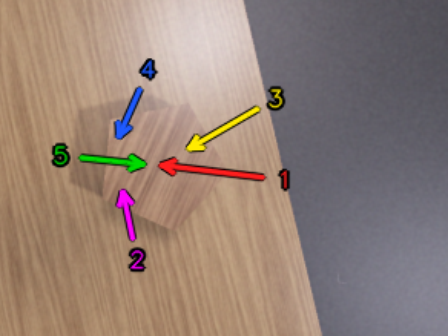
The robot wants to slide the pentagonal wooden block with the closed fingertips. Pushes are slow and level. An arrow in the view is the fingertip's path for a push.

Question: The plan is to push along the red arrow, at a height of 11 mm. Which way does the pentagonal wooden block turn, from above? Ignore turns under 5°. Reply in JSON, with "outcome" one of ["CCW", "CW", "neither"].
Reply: {"outcome": "neither"}
